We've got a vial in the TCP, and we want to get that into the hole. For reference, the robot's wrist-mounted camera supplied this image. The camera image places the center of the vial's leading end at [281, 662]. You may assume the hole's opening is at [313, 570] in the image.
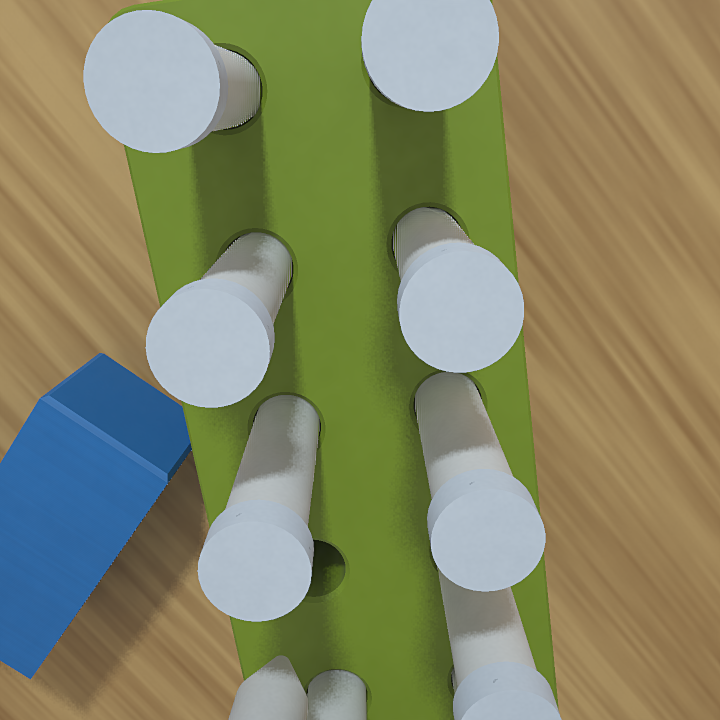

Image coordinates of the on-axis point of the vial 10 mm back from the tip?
[272, 699]
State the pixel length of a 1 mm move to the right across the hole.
5.1
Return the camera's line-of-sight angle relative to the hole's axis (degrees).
31
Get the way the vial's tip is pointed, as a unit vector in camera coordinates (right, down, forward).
[0.05, -0.27, 0.96]
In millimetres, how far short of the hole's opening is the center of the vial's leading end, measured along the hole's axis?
18.4 mm
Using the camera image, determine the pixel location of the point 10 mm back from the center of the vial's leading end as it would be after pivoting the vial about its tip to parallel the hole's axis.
[276, 701]
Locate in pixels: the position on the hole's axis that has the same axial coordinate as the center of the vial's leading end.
[307, 627]
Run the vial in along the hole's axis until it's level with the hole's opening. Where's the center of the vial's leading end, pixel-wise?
[289, 603]
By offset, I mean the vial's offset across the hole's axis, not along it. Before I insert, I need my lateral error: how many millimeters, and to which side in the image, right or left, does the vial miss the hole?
3.8 mm, left
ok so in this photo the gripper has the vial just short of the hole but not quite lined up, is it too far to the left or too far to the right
too far to the left
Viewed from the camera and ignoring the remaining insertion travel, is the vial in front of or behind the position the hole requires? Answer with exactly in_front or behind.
behind
